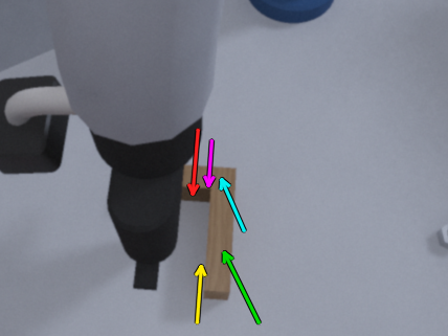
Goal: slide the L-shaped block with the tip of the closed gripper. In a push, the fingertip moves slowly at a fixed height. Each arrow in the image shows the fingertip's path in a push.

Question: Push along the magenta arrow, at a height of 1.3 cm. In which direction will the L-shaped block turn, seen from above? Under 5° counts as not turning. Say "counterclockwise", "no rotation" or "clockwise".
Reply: no rotation
